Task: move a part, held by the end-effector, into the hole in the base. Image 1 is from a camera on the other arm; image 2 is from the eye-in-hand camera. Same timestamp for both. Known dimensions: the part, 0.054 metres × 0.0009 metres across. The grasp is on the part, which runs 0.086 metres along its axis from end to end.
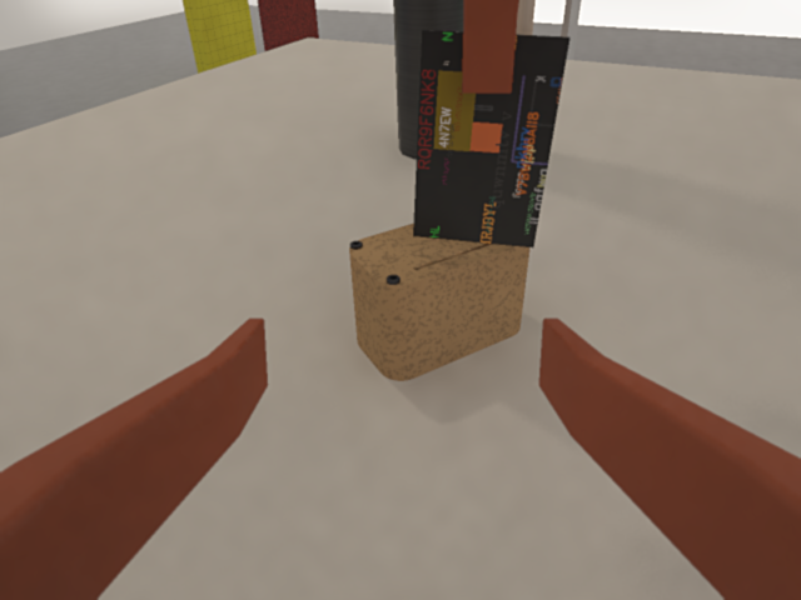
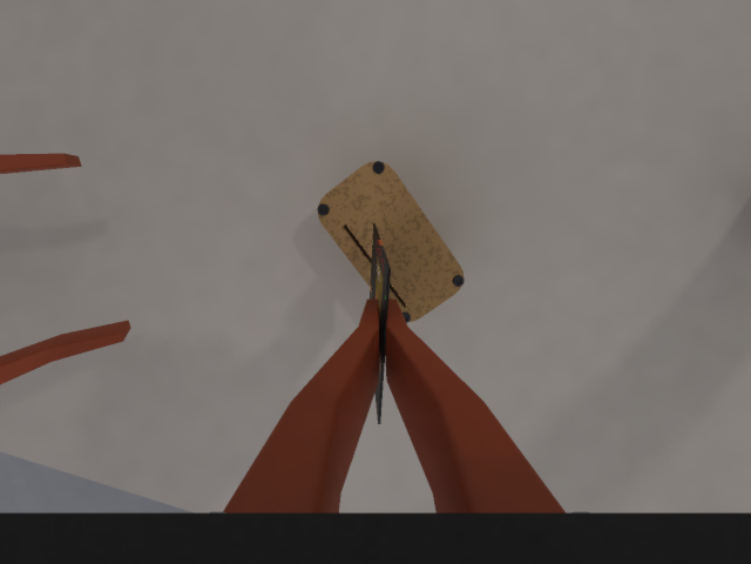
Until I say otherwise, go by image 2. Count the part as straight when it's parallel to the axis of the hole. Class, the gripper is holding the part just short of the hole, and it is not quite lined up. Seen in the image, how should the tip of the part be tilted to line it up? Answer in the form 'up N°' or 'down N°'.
down 3°

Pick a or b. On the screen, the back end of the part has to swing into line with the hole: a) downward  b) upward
b

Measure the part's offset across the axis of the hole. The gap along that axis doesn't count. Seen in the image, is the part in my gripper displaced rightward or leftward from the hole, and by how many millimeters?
Leftward, 2.1 mm

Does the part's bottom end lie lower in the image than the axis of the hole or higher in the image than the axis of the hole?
lower

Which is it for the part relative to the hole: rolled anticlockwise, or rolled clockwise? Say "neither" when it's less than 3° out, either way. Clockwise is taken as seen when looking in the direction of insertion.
clockwise

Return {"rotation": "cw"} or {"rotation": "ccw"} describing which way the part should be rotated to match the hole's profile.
{"rotation": "ccw"}

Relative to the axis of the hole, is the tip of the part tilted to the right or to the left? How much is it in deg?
left, 3°

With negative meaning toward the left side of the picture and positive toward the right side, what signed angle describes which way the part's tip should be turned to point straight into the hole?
+3°

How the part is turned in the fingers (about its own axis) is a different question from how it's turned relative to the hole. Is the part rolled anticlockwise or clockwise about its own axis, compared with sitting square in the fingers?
clockwise
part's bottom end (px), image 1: (472, 241)
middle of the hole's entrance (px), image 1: (465, 251)
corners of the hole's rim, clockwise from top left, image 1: (415, 267), (510, 235), (512, 237), (417, 269)
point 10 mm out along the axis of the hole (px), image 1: (466, 232)
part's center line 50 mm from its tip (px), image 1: (484, 130)
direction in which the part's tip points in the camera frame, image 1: [-0.02, 0.84, 0.54]
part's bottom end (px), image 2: (371, 275)
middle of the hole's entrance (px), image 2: (375, 267)
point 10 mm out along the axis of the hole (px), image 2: (375, 271)
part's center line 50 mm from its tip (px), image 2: (377, 310)
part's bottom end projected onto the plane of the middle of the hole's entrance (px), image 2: (371, 272)
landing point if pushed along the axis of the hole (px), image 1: (471, 254)
